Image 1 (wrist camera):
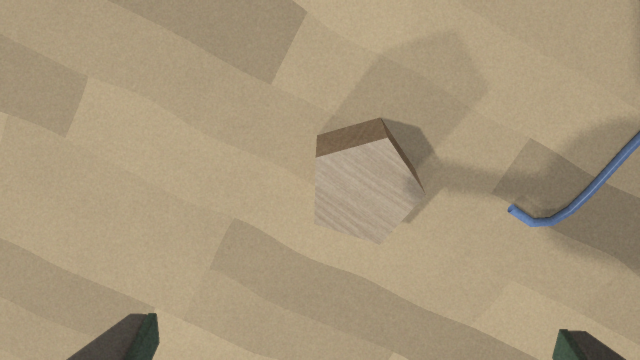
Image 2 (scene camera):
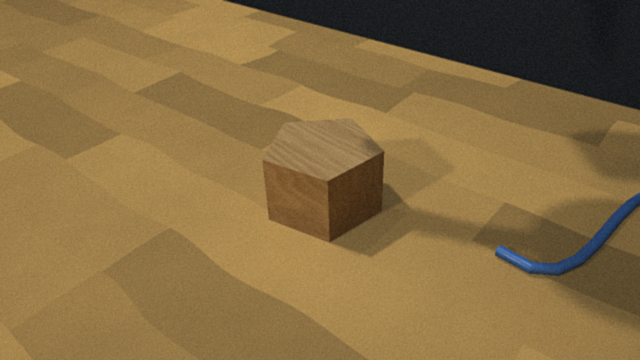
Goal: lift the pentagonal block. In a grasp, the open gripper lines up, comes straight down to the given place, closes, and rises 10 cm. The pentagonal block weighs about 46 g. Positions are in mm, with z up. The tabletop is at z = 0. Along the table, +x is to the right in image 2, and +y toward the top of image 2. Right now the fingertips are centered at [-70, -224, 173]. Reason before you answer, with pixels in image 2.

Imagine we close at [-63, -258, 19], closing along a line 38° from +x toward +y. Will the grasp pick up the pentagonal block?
Open fingertips: [246, 219] and [392, 149]
Their height above the table: 19 mm
Way in: clear.
The fingers overlap it by 16 mm from their tips.
Width at the pads: 49 mm
Once gripped, the pads press on it about 20° from head-on.
Weight: about 46 g
Center of mass: [323, 175], 6 mm horizontally from the middle of where it's gripped
The pads can hold that.
Answer: Yes.
